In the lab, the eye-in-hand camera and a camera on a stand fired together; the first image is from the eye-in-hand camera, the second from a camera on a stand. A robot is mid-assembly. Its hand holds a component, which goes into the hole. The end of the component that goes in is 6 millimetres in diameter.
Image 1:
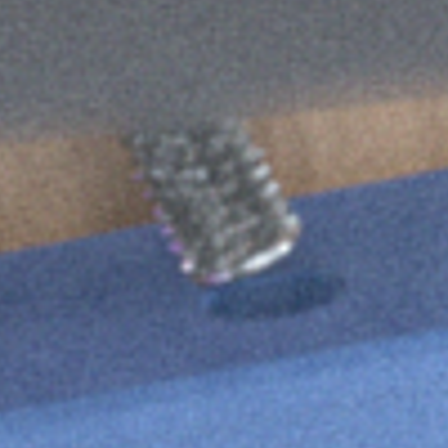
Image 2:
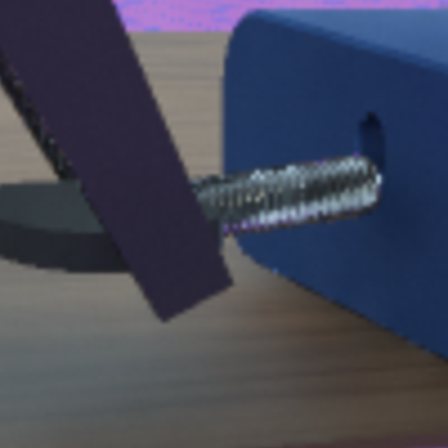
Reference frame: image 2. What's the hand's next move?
Swing the component's tail end 4.4° toward the top of the picture and 16.2° away from the viewer, pivoting on its tip. Shift the component 4 mm toward the top of the picture. Then guide it straight in.

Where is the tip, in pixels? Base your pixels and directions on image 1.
[247, 257]

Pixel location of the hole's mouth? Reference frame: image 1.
[272, 295]

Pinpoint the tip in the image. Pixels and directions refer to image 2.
[363, 184]

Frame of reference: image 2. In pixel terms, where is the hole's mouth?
[371, 146]

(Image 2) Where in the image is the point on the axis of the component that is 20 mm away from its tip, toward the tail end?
[196, 209]

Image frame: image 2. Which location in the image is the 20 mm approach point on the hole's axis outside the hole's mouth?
[174, 153]

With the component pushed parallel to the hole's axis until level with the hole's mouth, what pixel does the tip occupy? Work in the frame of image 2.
[372, 184]

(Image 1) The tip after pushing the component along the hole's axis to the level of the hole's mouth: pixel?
[250, 276]
